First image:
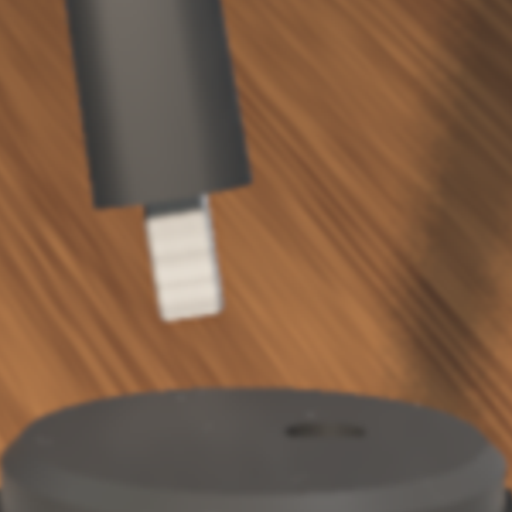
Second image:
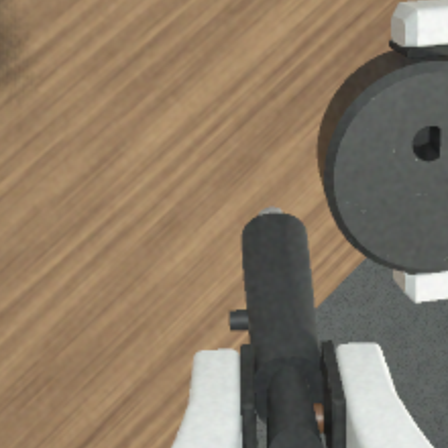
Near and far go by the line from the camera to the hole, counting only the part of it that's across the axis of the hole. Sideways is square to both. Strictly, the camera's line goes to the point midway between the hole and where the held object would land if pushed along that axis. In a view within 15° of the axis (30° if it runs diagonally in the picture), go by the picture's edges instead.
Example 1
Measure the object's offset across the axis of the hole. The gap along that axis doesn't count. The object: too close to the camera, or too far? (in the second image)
Too far

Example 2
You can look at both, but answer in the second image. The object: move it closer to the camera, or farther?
Closer

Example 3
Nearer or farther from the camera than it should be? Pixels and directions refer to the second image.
farther

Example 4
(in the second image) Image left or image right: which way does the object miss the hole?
Image left

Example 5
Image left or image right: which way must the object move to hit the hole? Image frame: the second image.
Image right

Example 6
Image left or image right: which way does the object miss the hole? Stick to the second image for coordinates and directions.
Image left

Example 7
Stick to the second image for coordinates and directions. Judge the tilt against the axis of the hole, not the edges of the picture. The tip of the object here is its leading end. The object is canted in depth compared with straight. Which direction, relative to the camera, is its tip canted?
Toward the camera
